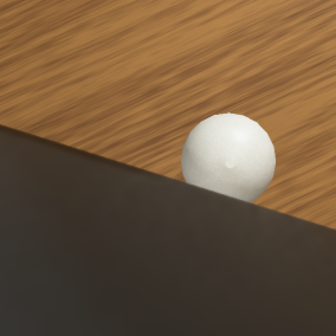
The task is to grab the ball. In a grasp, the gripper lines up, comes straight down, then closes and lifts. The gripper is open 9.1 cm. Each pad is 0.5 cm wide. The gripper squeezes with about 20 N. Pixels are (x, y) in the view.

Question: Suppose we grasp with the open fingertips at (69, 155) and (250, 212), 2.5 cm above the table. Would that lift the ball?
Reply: No.
